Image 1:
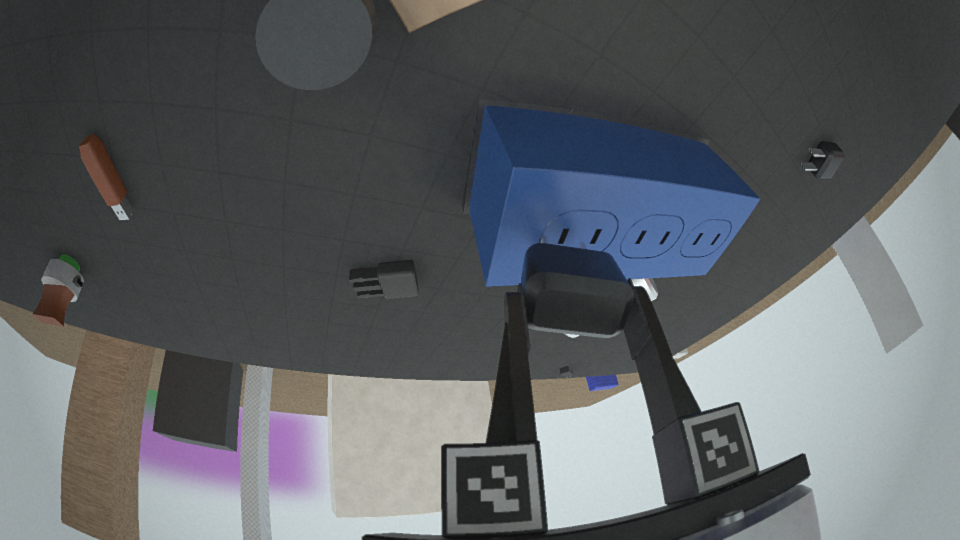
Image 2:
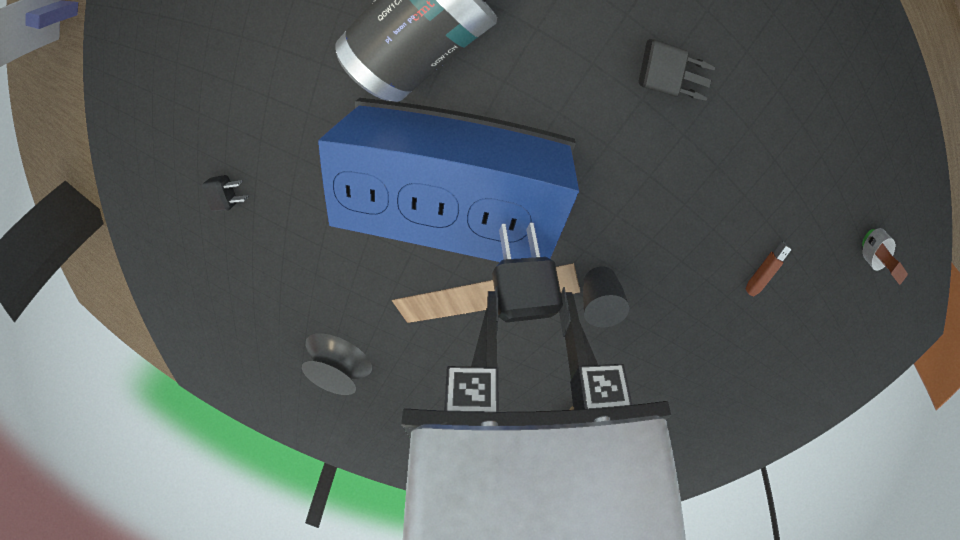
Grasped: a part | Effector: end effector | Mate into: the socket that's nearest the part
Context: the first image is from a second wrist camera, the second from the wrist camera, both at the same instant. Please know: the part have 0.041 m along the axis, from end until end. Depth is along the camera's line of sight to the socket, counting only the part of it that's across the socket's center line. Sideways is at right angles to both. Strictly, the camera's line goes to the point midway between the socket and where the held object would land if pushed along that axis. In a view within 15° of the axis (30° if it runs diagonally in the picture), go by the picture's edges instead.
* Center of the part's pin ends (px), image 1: x=561, y=247
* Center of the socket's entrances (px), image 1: x=580, y=236
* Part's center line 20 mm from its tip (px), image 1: x=568, y=273
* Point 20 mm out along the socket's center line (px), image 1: x=601, y=281
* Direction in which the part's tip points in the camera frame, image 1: [0.11, -0.41, 0.90]
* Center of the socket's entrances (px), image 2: x=498, y=221
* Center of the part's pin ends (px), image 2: x=515, y=225
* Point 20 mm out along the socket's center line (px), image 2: x=494, y=251
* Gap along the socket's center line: 3 mm
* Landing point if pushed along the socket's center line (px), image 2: x=516, y=221
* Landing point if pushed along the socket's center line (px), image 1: x=558, y=240
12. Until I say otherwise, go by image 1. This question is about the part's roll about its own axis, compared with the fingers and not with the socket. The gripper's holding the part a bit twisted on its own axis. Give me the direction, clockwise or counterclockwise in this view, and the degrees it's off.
Clockwise, 7.0°
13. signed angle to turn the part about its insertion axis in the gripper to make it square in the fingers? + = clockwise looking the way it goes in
-7.0°
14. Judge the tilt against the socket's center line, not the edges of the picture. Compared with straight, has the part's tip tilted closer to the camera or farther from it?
Farther from the camera.
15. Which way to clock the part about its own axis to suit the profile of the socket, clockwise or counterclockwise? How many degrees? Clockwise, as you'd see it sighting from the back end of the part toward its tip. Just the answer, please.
1.9° clockwise
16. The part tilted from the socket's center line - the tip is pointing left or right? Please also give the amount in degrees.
1.4° right
